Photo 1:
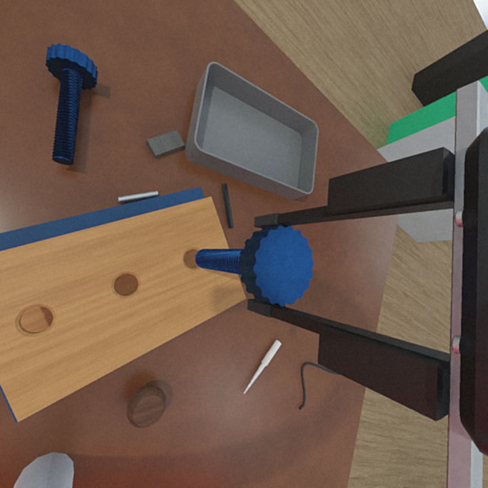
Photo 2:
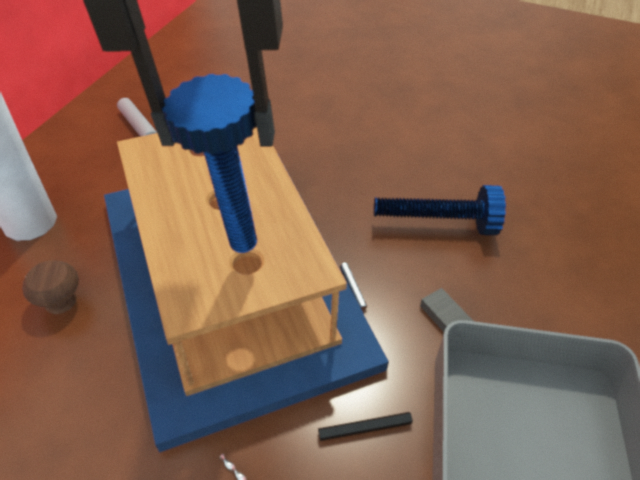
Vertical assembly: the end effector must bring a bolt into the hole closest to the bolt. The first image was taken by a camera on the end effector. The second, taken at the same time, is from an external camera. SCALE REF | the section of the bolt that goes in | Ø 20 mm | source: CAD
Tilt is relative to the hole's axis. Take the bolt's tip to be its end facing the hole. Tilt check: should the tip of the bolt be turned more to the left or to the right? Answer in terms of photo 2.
left
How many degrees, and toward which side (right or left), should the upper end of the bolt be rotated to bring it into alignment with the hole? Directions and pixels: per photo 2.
4.1° to the right
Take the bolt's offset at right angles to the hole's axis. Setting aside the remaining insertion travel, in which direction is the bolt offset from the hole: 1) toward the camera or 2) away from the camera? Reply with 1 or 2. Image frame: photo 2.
1
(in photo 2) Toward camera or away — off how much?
2 mm toward the camera.
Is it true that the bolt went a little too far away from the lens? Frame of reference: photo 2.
No
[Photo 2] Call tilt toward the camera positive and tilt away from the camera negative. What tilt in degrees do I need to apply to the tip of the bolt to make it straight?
+2.5°
